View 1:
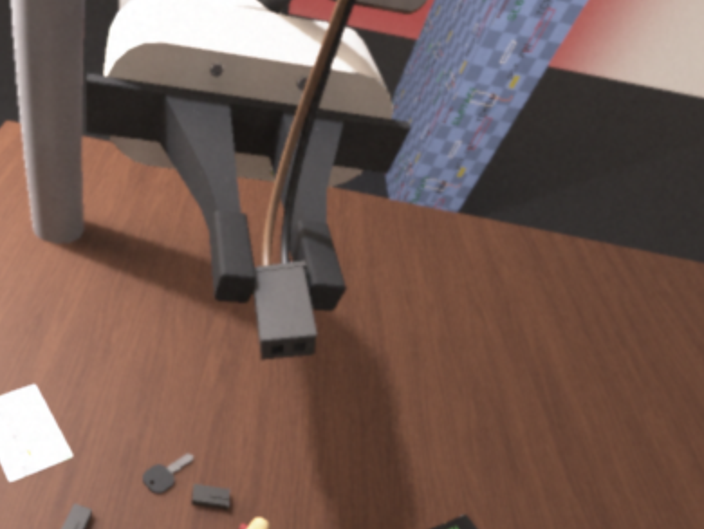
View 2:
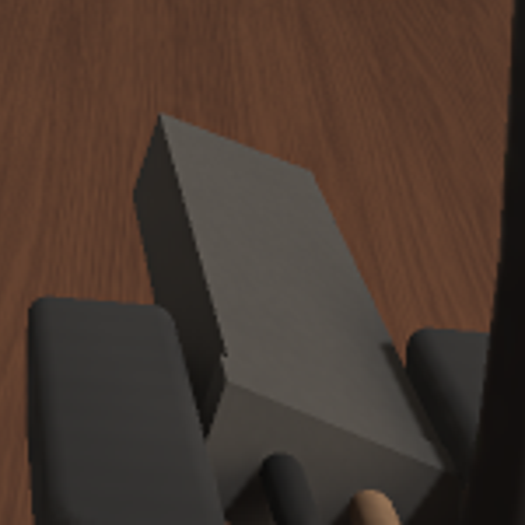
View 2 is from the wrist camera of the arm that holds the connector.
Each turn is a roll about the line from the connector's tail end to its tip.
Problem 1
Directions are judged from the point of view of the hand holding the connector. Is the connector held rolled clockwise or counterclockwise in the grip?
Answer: Clockwise
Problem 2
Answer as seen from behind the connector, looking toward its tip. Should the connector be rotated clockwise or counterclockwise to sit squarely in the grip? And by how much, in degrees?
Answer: 17° counterclockwise
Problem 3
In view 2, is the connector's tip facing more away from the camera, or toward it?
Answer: Away
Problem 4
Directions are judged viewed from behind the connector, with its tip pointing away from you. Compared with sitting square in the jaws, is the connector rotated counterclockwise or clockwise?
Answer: Clockwise
